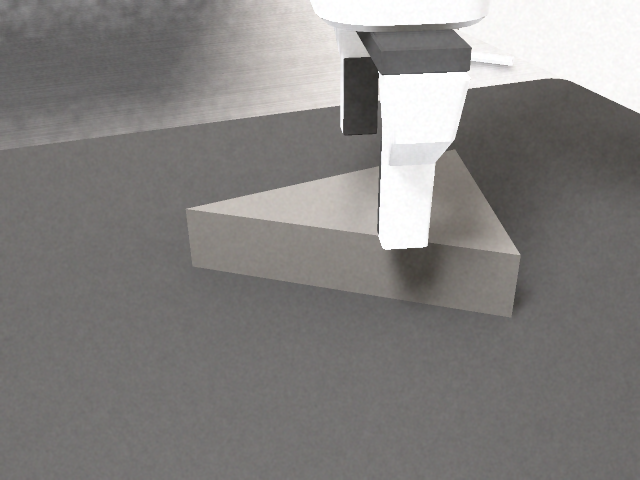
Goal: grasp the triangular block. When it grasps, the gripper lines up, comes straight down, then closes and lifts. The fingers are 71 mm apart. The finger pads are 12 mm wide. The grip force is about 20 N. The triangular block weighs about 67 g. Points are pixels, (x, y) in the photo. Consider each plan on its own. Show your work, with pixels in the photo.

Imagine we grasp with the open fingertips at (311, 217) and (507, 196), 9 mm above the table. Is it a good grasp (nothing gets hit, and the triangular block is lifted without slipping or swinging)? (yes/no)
Way in: a finger hits the triangular block at (310, 192).
Answer: no

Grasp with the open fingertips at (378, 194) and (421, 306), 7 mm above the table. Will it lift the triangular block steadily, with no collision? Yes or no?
Way in: clear.
The fingers overlap it by 15 mm from their tips.
Width at the pads: 57 mm
Once gripped, the pads press on it about 20° from head-on.
Weight: about 67 g
Center of mass: (384, 228), 4 mm horizontally from the middle of where it's gripped
The pads can hold that.
Answer: Yes

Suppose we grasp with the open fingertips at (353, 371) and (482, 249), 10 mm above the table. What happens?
Way in: a finger hits the triangular block at (470, 211).
Answer: A finger hits the triangular block on the way in.
